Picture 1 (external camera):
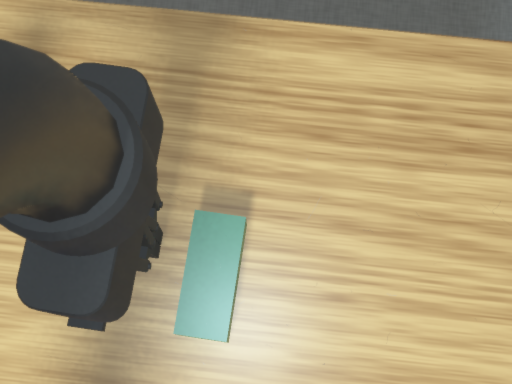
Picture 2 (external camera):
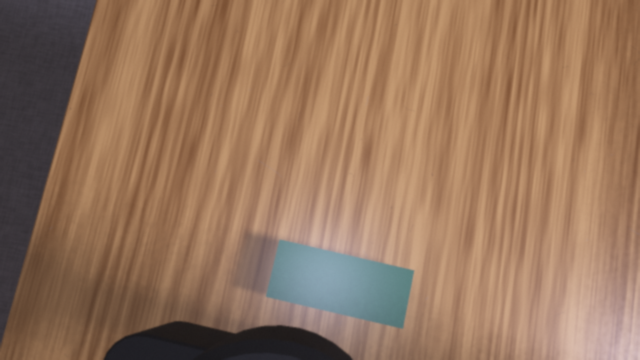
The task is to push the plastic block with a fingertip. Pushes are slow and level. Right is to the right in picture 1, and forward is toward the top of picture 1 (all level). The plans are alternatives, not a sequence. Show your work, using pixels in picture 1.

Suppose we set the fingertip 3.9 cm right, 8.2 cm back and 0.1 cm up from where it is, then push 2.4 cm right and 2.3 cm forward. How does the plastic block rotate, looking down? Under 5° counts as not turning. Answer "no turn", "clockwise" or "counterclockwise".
Center of mass: [211, 276]
Path: [196, 363] to [232, 328]
Looking along the push, its line passes 3.6 cm right of the center of mass.
Pushing on the right turns it counterclockwise.
Answer: counterclockwise

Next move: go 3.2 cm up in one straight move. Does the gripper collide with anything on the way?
Path of the gripper's tip: [144, 243] to [136, 234]
Height above the table: 1.4 cm to 4.7 cm
Nothing is in the way.
Answer: No.

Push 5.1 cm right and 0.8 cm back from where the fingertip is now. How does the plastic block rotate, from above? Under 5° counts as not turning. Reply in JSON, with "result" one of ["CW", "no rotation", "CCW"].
Center of mass: [211, 276]
Path: [144, 243] to [216, 253]
Looking along the push, its line passes 1.7 cm left of the center of mass.
Pushing on the left turns it clockwise.
Answer: {"result": "CW"}
